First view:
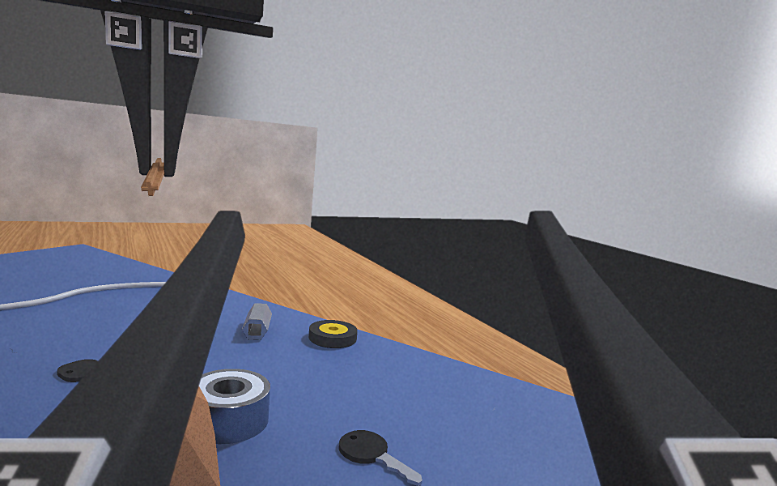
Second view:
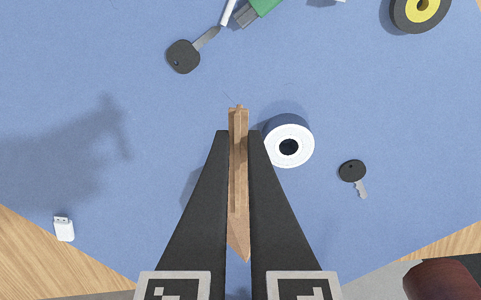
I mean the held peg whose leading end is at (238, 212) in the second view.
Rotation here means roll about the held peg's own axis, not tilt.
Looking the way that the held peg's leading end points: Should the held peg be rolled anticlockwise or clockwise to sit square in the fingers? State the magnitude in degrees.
8° anticlockwise
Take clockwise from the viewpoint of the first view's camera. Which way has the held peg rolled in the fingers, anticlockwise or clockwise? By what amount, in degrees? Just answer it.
8° anticlockwise
